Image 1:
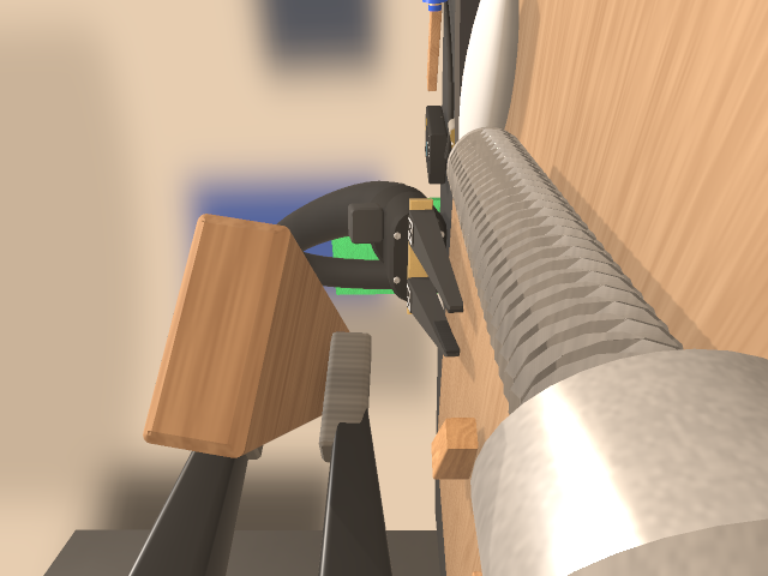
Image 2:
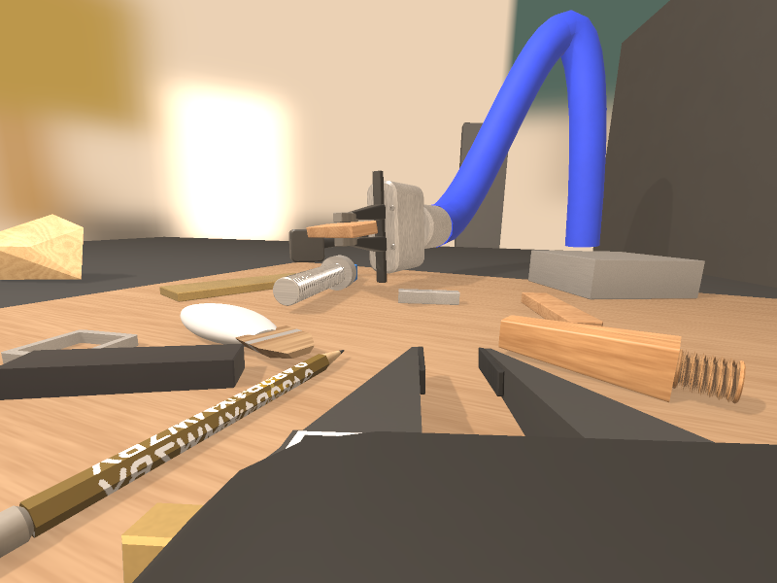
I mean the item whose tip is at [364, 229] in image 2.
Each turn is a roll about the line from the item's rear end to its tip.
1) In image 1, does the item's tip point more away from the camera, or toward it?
Away
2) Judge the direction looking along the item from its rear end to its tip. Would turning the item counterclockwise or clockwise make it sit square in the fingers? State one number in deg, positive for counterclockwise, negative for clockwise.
7
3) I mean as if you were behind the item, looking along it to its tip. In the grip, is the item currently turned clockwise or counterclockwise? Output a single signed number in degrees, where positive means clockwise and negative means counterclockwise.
7
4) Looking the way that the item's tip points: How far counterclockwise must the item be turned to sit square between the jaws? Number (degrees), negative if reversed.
7
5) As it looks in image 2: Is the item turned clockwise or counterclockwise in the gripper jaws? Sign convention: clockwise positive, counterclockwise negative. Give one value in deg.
-7
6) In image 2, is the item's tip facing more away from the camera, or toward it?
Toward
